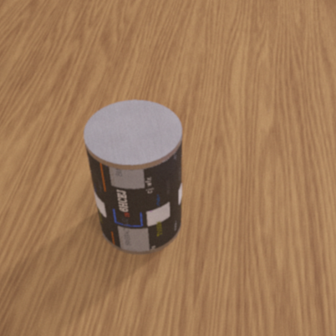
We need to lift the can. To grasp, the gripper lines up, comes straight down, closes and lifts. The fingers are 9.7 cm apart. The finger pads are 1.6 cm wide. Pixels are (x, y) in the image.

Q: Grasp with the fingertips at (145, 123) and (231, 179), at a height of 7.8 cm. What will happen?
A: It slips out as the fingers close.
